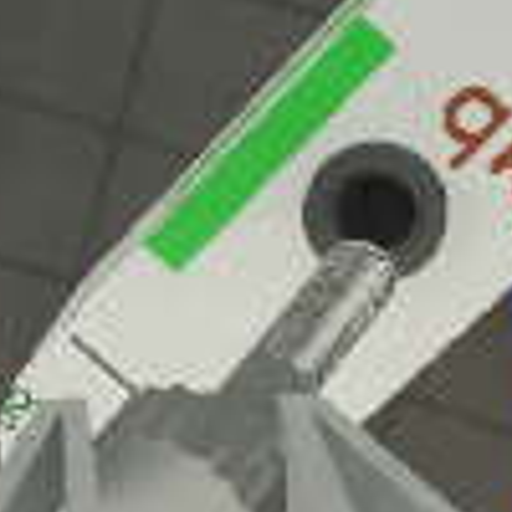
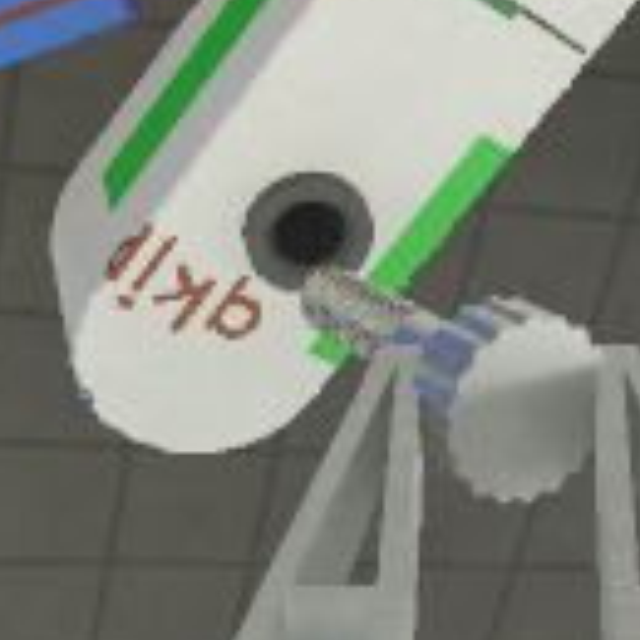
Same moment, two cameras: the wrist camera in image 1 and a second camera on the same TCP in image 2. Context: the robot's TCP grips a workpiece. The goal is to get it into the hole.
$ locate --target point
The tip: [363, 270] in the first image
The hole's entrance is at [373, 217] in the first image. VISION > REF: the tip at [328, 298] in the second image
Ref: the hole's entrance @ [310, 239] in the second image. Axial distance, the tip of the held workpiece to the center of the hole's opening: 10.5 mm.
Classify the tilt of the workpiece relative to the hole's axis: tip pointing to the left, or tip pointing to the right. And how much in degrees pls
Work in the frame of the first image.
13 degrees right
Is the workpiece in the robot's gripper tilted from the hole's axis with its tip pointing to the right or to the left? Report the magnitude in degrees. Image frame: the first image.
13 degrees right
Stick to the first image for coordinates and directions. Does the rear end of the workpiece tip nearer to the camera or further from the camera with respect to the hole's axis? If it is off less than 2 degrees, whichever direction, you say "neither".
further
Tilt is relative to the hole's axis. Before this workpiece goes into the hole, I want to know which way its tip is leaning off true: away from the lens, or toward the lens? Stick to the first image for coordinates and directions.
Toward the lens
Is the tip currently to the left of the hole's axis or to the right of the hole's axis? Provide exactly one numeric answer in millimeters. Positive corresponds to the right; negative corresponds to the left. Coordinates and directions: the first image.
1
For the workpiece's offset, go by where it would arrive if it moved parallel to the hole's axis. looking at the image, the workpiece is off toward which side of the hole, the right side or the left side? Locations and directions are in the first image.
the right side
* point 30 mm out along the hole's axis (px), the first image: [322, 364]
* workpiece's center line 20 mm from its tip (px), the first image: [243, 420]
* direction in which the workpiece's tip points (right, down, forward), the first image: [0.53, -0.57, 0.62]
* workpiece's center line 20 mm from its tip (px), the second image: [449, 365]
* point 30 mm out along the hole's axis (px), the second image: [386, 439]
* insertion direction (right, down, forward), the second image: [-0.28, -0.60, 0.75]
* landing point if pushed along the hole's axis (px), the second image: [304, 234]
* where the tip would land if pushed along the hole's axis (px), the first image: [379, 224]
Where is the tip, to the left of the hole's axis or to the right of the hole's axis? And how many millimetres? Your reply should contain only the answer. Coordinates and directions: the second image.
0 mm
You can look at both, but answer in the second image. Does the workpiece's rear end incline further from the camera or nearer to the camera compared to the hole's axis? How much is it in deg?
10 degrees nearer
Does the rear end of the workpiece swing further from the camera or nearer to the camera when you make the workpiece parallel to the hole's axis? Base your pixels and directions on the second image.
further
